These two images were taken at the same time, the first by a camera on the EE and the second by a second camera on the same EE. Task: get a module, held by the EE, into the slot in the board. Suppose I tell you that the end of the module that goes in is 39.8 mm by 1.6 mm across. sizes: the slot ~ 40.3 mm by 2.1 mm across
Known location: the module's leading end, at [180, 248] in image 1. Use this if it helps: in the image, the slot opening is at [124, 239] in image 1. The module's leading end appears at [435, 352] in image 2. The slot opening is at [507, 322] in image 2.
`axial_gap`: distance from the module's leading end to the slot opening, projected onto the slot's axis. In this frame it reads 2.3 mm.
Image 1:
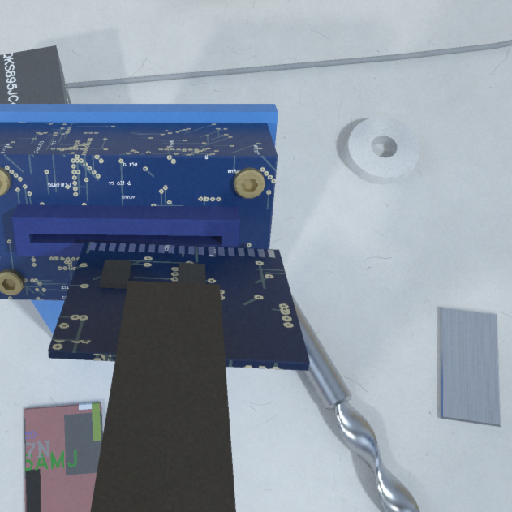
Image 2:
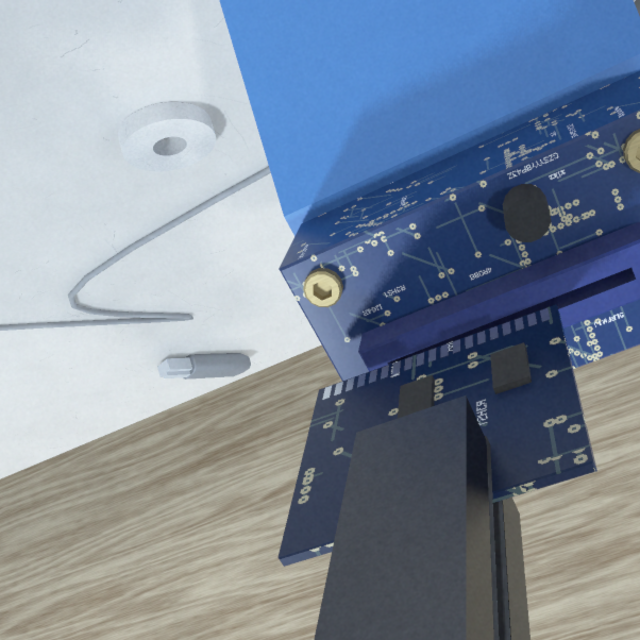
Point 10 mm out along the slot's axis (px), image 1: [120, 262]
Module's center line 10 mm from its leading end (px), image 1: [180, 271]
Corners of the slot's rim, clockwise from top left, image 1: [29, 233], [222, 236], [221, 245], [30, 242]
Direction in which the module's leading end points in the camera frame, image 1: [0.06, -0.48, 0.88]
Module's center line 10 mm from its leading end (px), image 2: [434, 385]
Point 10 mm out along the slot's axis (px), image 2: [509, 352]
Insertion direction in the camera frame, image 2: [0.06, -0.51, 0.86]
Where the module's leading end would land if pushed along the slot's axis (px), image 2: [435, 345]
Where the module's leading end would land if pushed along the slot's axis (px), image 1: [181, 243]

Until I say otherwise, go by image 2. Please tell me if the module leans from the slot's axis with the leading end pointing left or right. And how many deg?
1 deg left

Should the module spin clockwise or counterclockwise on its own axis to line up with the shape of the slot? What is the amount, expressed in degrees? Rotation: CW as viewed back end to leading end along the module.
2 deg counterclockwise

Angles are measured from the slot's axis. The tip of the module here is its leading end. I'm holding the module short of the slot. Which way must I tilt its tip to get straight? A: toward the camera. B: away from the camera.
B

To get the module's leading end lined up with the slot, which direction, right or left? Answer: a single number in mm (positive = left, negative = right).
-11.1

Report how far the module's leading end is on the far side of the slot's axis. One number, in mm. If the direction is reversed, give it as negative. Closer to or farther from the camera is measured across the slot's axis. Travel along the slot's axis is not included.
3.7

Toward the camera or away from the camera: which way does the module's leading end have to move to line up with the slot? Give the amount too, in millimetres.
3.7 mm toward

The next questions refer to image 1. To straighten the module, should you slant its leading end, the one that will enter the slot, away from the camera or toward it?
toward
